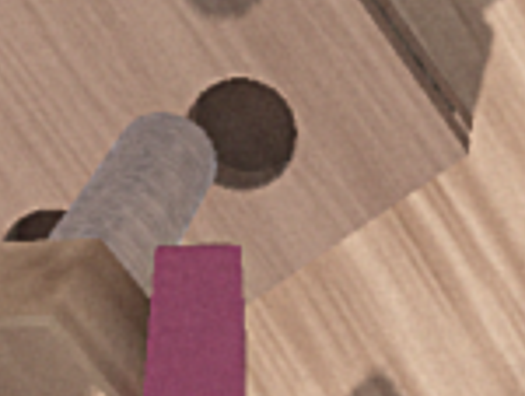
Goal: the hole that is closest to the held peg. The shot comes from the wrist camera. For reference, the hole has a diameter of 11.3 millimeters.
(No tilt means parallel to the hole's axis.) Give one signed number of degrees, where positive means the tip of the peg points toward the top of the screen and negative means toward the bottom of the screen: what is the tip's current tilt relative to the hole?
10
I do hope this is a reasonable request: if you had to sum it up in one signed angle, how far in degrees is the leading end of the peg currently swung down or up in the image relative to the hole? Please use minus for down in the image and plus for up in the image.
+10°
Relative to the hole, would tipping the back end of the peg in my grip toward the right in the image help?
Yes
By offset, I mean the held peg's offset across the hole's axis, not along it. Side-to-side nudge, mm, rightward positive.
5.2 mm
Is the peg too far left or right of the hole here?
left
